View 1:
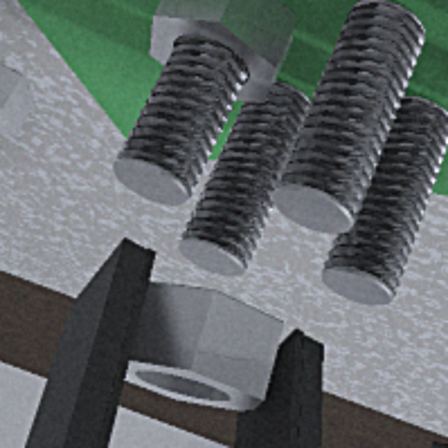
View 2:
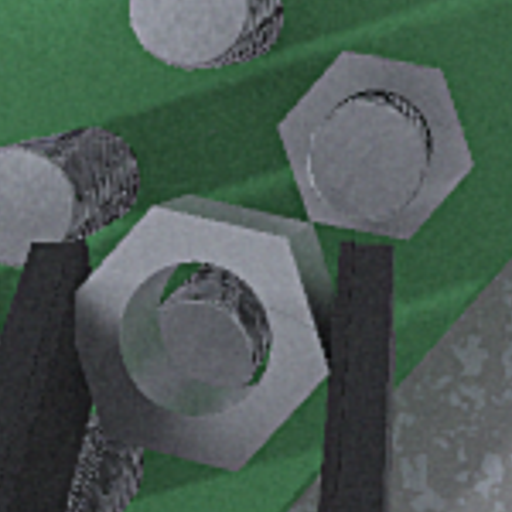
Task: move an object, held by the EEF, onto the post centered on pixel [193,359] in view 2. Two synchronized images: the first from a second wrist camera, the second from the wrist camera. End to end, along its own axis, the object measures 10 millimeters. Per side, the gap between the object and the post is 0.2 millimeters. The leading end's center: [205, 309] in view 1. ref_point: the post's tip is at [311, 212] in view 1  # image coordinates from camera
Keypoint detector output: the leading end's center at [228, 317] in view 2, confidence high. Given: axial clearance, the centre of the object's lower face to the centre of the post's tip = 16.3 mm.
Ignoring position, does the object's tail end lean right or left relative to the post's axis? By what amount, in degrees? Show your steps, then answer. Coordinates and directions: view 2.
Leading end at [228, 317]
10 mm back along its center line: [195, 338]
If it were straight, that would be at [211, 339]
The difference has a component of 15.9 px left
At about 12.58 px/mm, that's 15.9 / 12.58 = 1.3 mm
Its tail end leans asin(1.3 / 10) = 7° that way, so its leading end points right
Final answer: 7° left

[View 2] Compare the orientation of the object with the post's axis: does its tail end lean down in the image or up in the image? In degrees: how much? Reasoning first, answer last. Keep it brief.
Leading end at [228, 317]
10 mm back along its center line: [195, 338]
If it were straight, that would be at [211, 339]
The difference has a component of 1.0 px up in the image
At about 12.44 px/mm, that's 1.0 / 12.44 = 0.1 mm
Its tail end leans asin(0.1 / 10) = 1° that way, so its leading end points down in the image
Final answer: 1° up

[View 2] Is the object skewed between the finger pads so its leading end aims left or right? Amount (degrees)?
7° right

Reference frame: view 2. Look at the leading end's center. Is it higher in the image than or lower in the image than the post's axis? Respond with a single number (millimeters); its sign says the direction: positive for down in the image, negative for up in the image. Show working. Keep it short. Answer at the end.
Leading end at [228, 317], post at [193, 359]
Gap along the axis ≈ 16.3 mm
Pushed straight on, it lands at [251, 286]
Its miss has a component of 72.4 px up in the image
Scale that way ≈ 10.23 px/mm
Offset = 72.4 / 10.23 = 7.1 mm
Final answer: -7.1

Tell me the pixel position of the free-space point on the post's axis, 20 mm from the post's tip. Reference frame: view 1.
[255, 349]

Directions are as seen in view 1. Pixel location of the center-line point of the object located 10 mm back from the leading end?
[183, 384]

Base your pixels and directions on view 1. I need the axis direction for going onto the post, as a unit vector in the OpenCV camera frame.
[0.32, -0.84, 0.43]

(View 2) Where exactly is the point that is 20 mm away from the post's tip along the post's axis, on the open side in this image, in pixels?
[155, 408]

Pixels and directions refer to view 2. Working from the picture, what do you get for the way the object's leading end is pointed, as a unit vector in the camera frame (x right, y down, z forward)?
[0.11, -0.05, 0.99]

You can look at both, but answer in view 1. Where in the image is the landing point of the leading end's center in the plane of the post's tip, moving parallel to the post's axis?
[252, 203]
